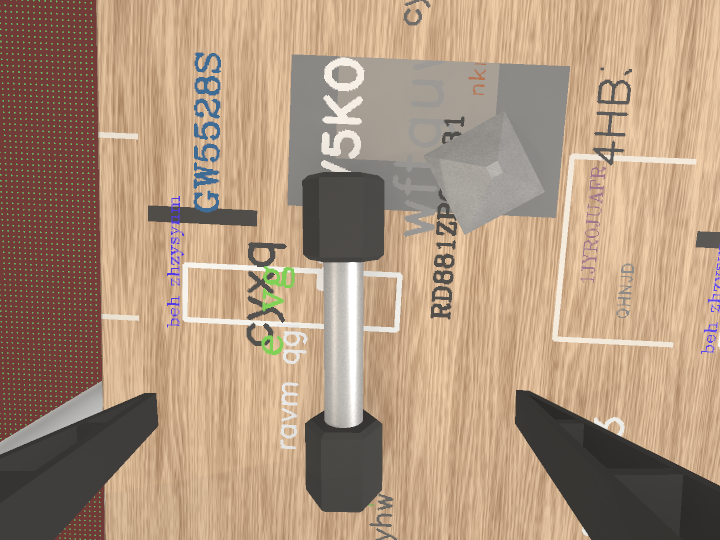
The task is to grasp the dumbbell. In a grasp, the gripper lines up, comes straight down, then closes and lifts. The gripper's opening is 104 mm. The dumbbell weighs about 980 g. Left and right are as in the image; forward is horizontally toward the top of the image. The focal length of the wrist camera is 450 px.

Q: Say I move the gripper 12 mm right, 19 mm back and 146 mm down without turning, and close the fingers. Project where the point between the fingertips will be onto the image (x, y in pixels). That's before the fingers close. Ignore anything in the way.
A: (371, 339)

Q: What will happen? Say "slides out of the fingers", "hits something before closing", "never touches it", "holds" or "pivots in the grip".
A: holds

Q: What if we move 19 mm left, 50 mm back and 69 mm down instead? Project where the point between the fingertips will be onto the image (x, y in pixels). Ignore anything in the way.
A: (305, 450)

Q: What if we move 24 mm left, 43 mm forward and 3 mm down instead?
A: (251, 261)

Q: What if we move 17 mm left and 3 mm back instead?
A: (275, 419)

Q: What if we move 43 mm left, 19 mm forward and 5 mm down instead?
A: (190, 338)
